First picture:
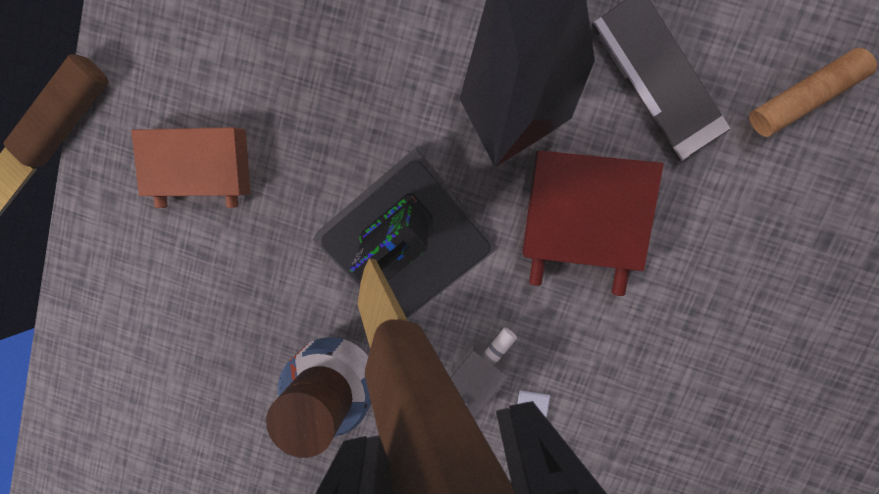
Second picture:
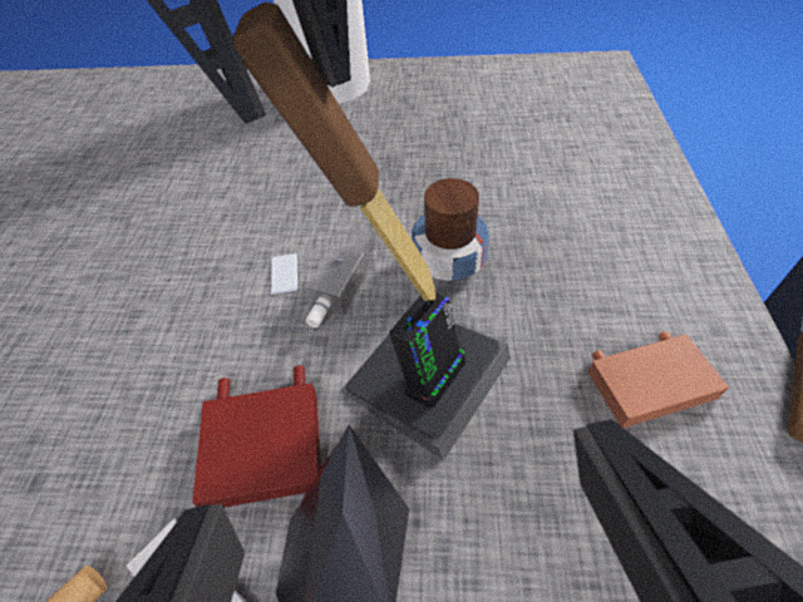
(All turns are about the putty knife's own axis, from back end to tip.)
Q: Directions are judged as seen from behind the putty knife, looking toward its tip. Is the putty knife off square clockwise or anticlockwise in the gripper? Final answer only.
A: Clockwise
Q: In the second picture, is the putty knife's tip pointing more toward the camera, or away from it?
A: Away
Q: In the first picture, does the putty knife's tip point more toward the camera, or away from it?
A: Away
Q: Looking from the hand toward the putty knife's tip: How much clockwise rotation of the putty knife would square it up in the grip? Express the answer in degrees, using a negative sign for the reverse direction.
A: -30
